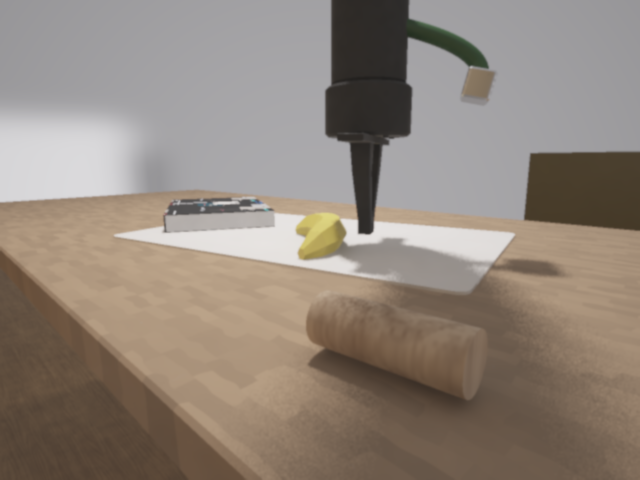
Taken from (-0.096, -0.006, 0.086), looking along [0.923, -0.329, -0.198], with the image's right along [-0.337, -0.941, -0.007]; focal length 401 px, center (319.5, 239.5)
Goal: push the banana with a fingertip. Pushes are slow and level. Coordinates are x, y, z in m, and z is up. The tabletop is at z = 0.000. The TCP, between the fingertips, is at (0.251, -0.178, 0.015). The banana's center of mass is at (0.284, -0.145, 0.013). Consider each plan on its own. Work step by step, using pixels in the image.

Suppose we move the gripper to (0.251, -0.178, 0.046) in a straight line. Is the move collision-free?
Path of the gripper's tip: (366, 232) to (366, 201)
Height above the table: 0.015 m to 0.046 m
Nothing is in the way.
Answer: Yes.

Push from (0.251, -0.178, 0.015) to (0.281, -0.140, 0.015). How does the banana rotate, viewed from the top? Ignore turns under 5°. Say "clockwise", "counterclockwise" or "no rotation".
Center of mass: (323, 231)
Path: (366, 232) to (319, 230)
Looking along the push, its line passes 0.005 m left of the center of mass.
Pushing on the left turns it clockwise.
Answer: clockwise

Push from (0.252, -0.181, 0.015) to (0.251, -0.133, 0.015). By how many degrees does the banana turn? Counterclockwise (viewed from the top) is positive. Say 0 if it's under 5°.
Center of mass: (323, 231)
Path: (368, 232) to (323, 236)
Looking along the push, its line passes 0.032 m left of the center of mass.
Pushing on the left turns it clockwise.
Answer: -25

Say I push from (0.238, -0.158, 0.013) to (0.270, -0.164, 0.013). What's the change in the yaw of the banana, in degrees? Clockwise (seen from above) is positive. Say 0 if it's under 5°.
Center of mass: (323, 231)
Path: (353, 239) to (345, 232)
Looking along the push, its line passes 0.021 m right of the center of mass.
The fingertip meets that side 64° from head-on, so it slides along it, and the force ends up near the center of mass.
Answer: 0

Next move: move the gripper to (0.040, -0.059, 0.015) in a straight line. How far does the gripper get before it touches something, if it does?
Path of the gripper's tip: (366, 232) to (332, 344)
Height above the table: 0.015 m to 0.015 m
After 0.192 m, a finger hits the rod at (339, 305).
Answer: About 0.192 m
